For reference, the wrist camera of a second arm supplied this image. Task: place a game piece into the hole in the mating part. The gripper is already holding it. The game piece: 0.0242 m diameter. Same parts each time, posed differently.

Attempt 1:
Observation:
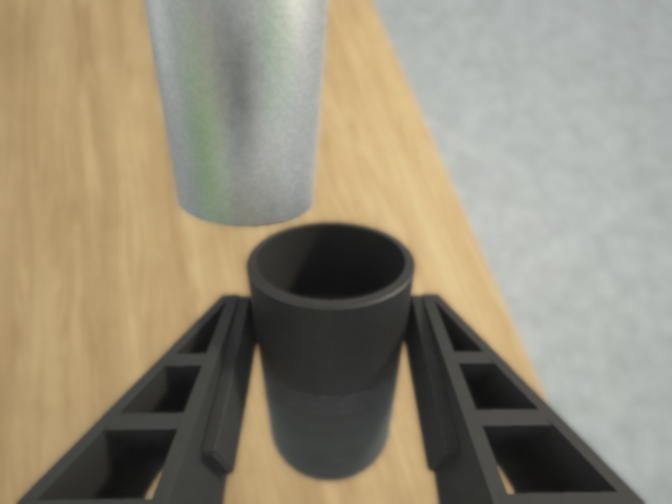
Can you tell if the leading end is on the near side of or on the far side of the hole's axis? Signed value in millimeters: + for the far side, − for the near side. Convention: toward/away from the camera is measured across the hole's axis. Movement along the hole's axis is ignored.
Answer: 4

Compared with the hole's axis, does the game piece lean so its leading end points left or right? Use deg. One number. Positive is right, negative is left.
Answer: -4.7

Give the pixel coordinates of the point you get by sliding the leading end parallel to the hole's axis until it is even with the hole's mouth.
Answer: (255, 248)

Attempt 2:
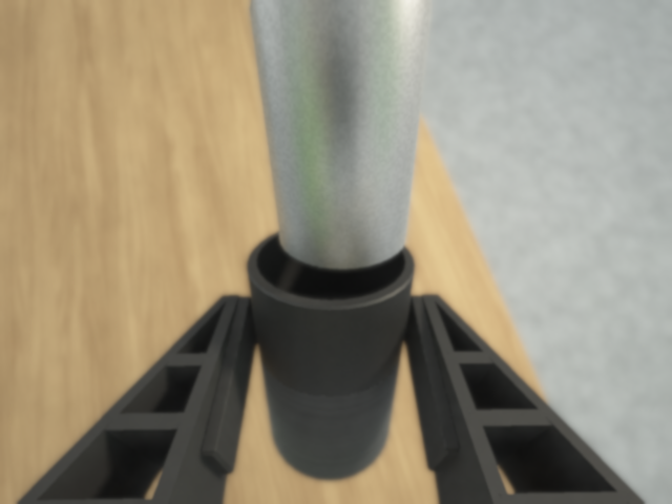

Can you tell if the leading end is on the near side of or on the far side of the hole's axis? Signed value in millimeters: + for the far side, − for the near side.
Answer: 1

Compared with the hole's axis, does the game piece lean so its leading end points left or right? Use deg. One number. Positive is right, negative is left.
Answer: 1.9

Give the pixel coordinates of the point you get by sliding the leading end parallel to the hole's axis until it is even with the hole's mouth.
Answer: (342, 252)

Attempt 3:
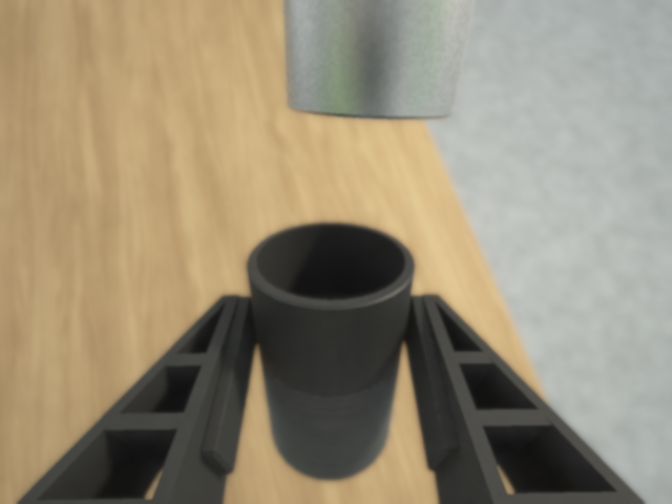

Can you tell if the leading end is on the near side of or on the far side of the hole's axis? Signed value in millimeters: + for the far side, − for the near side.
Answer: -3

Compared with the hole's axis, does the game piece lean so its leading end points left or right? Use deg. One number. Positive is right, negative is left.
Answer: -1.2

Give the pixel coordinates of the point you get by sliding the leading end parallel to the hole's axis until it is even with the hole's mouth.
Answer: (360, 263)

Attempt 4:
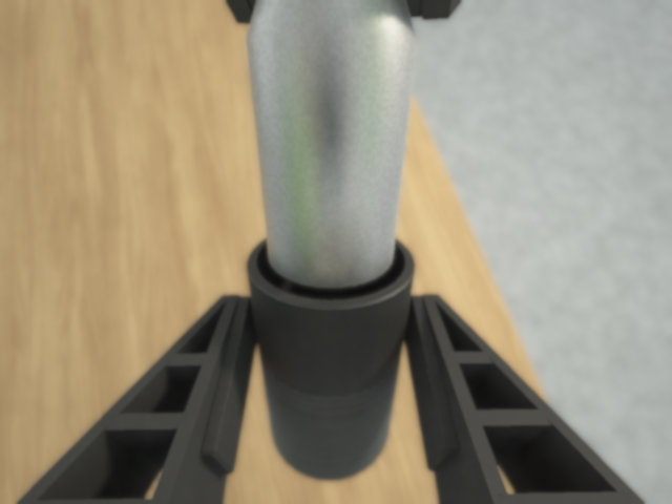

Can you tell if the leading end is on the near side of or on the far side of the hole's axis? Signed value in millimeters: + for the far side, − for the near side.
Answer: 0

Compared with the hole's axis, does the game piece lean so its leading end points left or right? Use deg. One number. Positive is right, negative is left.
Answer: 0.0

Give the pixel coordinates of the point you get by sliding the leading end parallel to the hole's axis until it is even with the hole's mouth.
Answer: (330, 254)

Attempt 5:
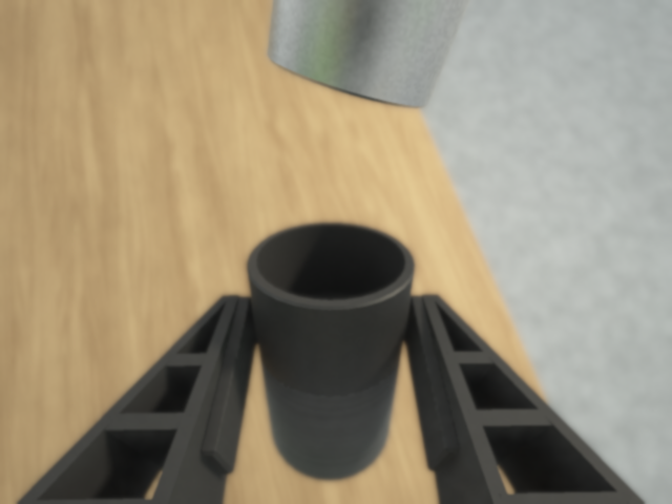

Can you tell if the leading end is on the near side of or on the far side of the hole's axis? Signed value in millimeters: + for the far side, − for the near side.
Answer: -2

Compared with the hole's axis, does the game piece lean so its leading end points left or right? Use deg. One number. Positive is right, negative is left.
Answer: -14.1

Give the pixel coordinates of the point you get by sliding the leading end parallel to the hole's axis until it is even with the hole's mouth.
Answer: (344, 258)

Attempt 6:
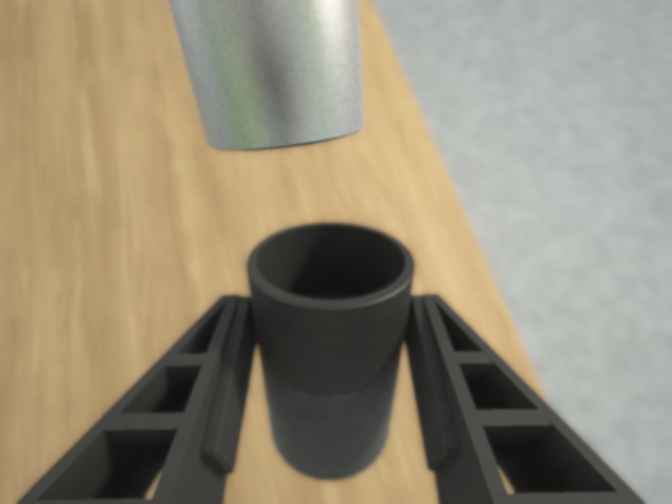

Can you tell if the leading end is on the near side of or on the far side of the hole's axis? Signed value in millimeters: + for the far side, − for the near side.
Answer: -1

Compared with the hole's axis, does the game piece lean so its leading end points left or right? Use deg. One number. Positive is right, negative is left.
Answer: 6.0

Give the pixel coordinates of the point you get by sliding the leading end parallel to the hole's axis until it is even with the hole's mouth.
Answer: (295, 259)

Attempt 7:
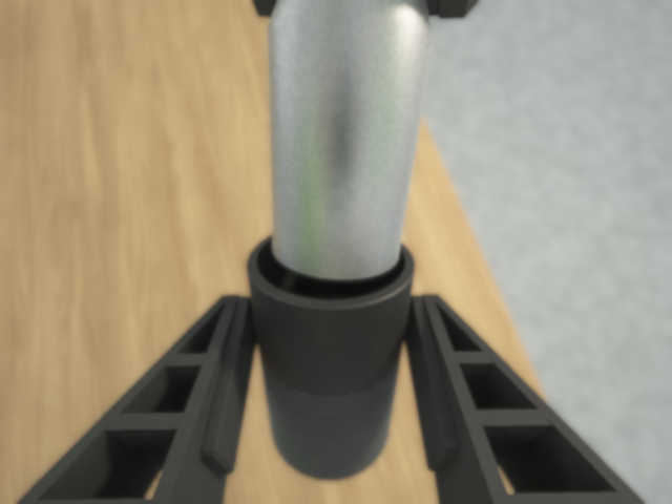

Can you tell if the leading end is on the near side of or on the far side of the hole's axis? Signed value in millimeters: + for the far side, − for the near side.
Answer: 0

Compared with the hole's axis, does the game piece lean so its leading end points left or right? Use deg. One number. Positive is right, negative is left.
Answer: -2.8

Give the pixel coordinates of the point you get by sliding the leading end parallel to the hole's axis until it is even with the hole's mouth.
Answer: (335, 255)

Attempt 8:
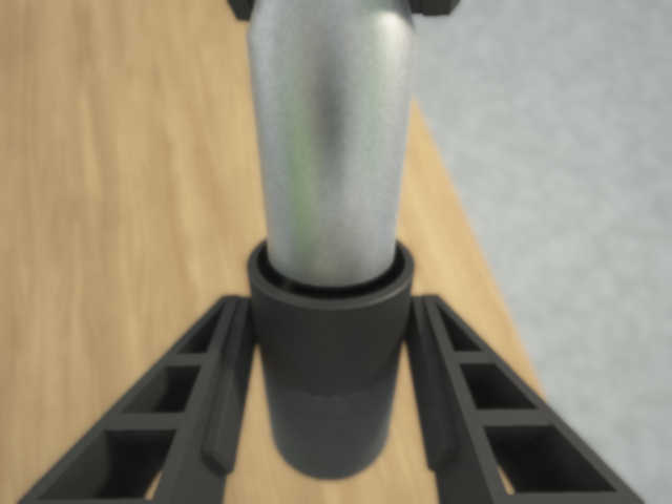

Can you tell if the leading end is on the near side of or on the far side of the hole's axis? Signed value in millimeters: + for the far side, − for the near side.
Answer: 0

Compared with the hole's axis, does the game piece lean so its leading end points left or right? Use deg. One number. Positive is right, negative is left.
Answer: 0.0

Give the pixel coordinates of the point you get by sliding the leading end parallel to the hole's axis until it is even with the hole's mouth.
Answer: (331, 254)
